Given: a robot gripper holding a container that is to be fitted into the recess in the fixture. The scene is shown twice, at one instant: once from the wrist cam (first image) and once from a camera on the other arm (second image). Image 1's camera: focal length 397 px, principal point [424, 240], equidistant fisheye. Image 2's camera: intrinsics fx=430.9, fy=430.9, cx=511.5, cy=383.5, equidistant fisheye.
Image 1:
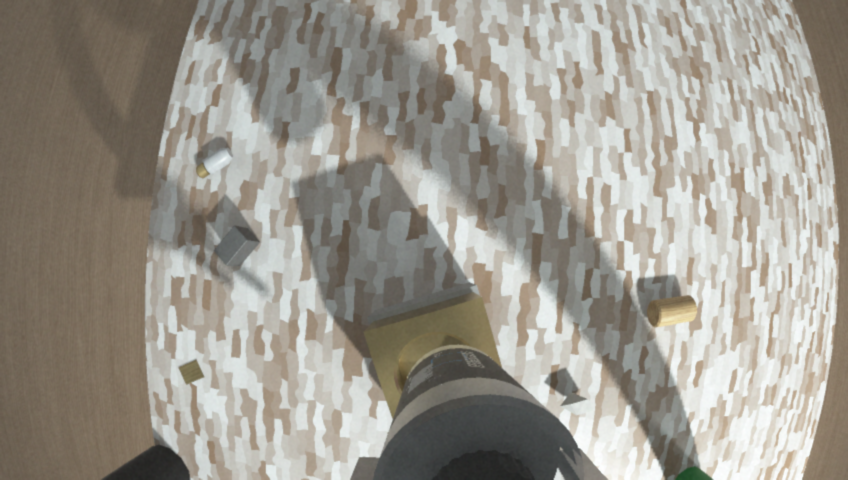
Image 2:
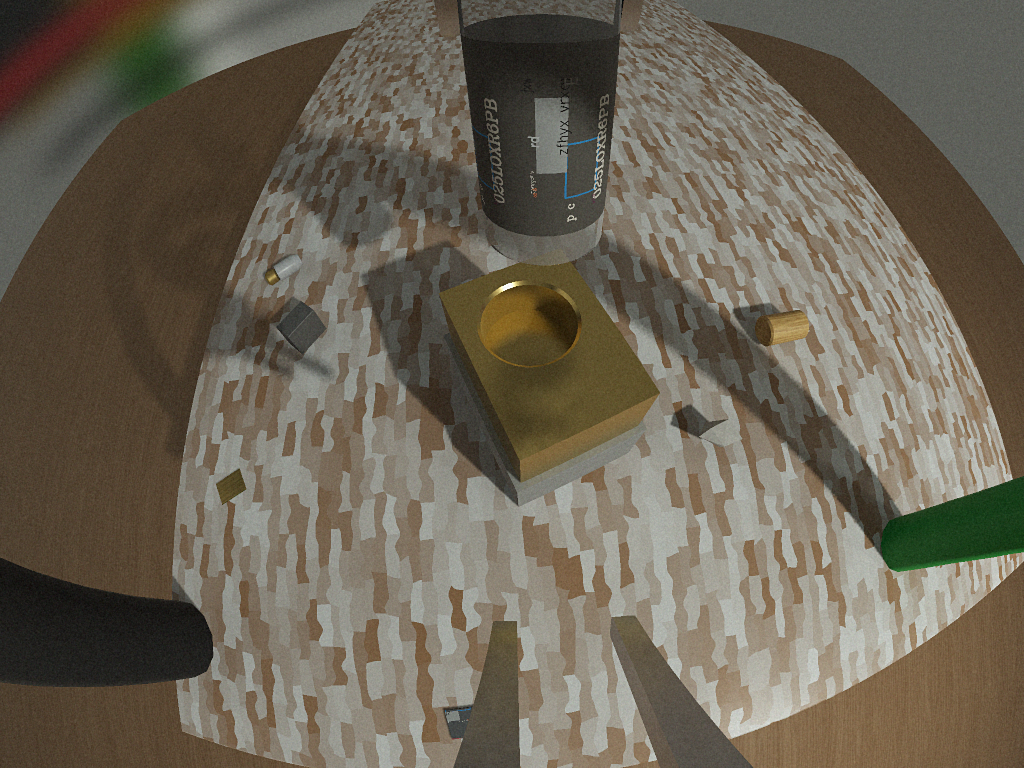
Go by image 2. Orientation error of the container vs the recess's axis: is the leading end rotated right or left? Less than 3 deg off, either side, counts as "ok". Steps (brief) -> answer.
Leading end at [543, 229]
50 mm back along its center line: [542, 134]
If it were straight, that would be at [546, 140]
The difference has a component of 4.0 px left
At about 2.56 px/mm, that's 4.0 / 2.56 = 1.6 mm
Its rear end leans asin(1.6 / 50) = 2° that way, so its leading end points right
Final answer: ok

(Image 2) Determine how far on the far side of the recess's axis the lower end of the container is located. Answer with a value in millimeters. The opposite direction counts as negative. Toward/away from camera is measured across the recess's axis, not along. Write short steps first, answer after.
Image 2: leading end at [543, 229], recess at [529, 320]
Image 1: leading end at [455, 393], recess at [437, 374]
Let g be the gap along the axis, d the offset away from image 2's camera, and s the offset to the right in image 2
s ≈ 5.9 mm
In image 2 it looks 43.5 mm out along the axis: 0.56 g + 0.83 d - 0.02 s = 43.5
In image 1 it looks 11.5 mm out along the axis: 0.27 g - 0.92 d + 0.28 s = 11.5
Solving: g = 65.3 mm, d = 8.5 mm
Final answer: 8.5

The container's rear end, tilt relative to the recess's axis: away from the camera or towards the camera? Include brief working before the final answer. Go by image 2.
Leading end at [543, 229]
50 mm back along its center line: [542, 134]
If it were straight, that would be at [546, 140]
The difference has a component of 5.9 px away from the camera
At about 1.27 px/mm, that's 5.9 / 1.27 = 4.6 mm
Its rear end leans asin(4.6 / 50) = 5° that way, so its leading end points towards the camera
Final answer: away

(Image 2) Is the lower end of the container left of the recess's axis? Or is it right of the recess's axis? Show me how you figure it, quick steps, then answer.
Leading end at [543, 229], recess at [529, 320]
Gap along the axis ≈ 65.1 mm
Pushed straight in, it lands at [539, 309]
Its miss has a component of 10.2 px right
Scale that way ≈ 1.71 px/mm
Offset = 10.2 / 1.71 = 6.0 mm
Final answer: right
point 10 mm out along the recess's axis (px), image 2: [529, 310]
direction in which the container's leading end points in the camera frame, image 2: [0.05, 0.52, 0.86]
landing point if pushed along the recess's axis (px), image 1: [448, 364]
